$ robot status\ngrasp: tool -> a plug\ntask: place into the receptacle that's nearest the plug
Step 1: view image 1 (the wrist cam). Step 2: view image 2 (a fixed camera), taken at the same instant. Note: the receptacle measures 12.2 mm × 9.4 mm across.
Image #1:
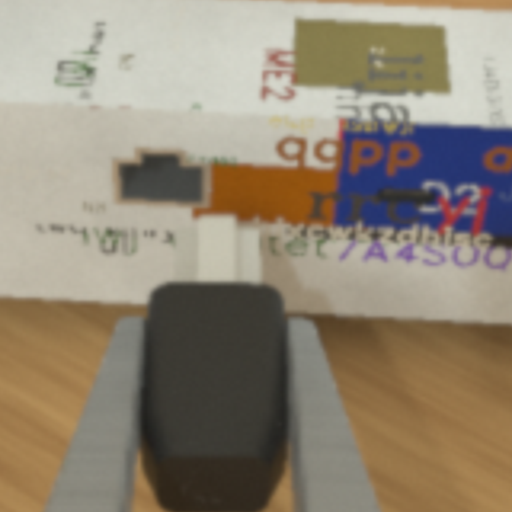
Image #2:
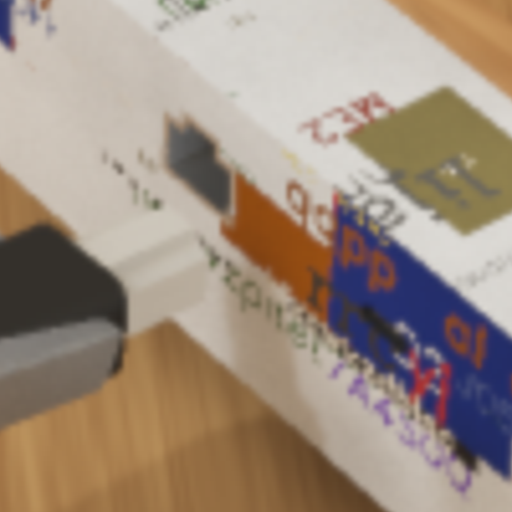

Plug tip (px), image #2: (177, 252)
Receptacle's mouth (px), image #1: (161, 183)
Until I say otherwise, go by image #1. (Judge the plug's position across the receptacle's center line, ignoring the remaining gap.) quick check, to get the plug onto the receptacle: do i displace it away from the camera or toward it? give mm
toward the camera, 1.2 mm
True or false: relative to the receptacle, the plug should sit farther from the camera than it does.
False
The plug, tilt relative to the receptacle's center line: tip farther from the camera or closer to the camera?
Farther
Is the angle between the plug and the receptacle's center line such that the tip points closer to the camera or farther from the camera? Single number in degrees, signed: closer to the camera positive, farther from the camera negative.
-5.2
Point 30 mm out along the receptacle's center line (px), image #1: (139, 342)
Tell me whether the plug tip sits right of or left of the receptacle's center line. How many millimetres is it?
8.8 mm right
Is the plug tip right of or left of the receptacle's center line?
Right
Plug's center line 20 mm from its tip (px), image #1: (215, 347)
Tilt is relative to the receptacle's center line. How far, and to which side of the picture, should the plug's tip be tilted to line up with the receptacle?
2.6° to the right
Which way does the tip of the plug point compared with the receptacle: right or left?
Left
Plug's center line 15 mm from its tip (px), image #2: (81, 297)
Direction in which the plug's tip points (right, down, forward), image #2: [0.77, -0.43, 0.46]
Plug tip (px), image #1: (217, 245)
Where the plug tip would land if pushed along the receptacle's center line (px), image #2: (242, 220)
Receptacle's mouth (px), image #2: (198, 169)
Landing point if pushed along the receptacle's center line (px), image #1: (221, 196)
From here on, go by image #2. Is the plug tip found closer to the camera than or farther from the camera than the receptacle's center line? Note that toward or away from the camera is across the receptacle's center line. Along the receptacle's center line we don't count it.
Closer
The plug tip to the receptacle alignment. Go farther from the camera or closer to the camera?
Farther
